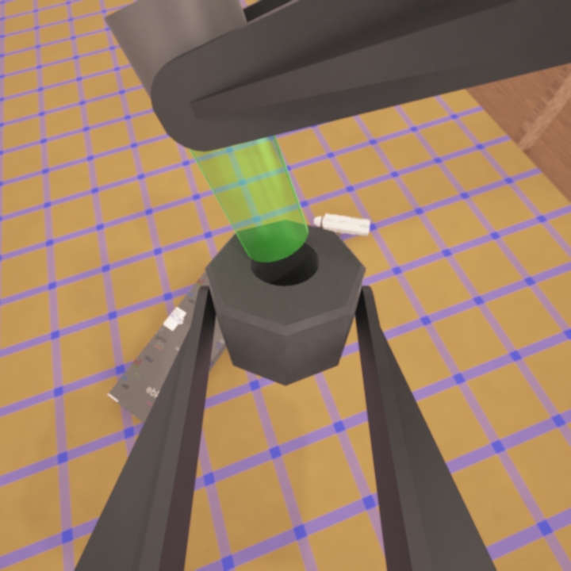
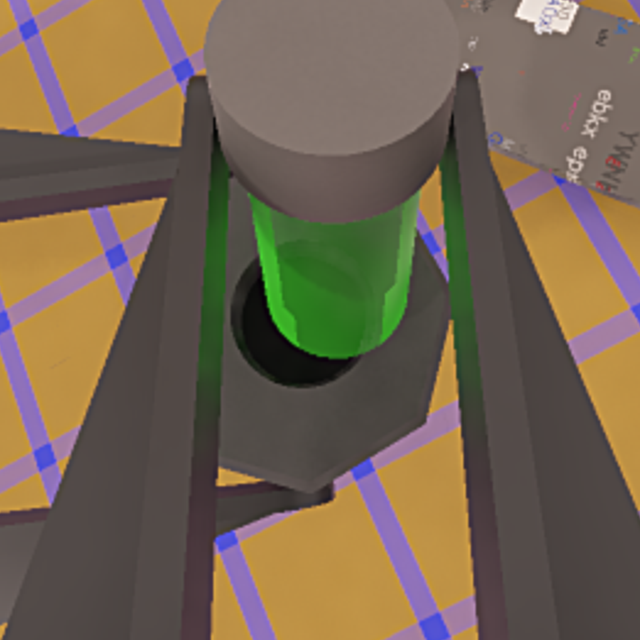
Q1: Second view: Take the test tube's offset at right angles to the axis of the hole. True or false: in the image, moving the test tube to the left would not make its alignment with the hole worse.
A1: True
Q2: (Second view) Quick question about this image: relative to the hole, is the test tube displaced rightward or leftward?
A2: It's displaced rightward.
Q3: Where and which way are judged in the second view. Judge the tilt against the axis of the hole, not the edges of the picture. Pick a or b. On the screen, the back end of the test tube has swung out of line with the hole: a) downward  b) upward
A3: b
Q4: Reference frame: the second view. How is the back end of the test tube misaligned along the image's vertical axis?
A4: Tilted up
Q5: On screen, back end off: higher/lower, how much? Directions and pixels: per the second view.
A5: Higher, 18°
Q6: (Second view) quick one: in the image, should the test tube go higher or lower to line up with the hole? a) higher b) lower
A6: b
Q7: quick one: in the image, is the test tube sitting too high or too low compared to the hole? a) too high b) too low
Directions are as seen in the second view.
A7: a
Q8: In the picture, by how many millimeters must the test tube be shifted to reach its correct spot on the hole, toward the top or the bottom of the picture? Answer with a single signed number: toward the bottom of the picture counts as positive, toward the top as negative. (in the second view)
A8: +3.0 mm
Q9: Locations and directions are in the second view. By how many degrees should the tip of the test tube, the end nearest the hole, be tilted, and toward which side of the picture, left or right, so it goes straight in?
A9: 2° to the left
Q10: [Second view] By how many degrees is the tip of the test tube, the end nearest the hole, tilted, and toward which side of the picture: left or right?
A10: 2° to the right
